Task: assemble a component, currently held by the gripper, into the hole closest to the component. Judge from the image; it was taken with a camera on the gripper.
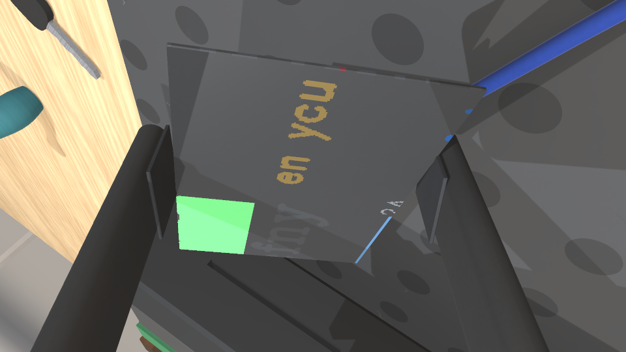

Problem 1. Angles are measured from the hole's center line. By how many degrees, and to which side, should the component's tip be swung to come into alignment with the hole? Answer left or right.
7 degrees, right
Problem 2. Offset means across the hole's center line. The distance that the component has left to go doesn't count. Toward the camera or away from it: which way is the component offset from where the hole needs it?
Away
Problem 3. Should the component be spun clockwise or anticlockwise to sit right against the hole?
clockwise
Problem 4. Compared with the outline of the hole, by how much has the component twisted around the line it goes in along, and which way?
Anticlockwise, 34°.
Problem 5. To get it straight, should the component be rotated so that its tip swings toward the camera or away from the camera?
Toward the camera
